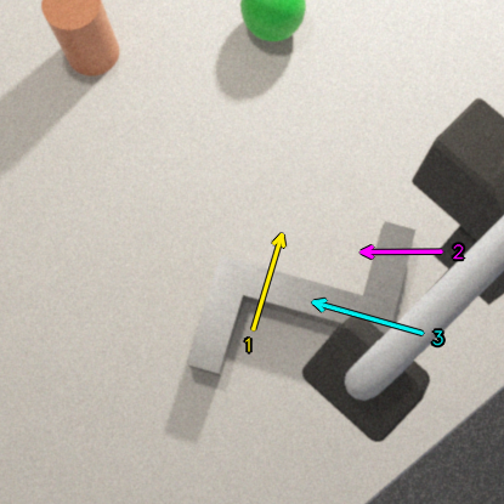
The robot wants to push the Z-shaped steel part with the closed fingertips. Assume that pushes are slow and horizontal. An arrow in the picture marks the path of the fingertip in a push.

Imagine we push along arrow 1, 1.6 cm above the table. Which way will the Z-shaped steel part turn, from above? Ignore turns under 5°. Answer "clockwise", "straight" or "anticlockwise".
clockwise
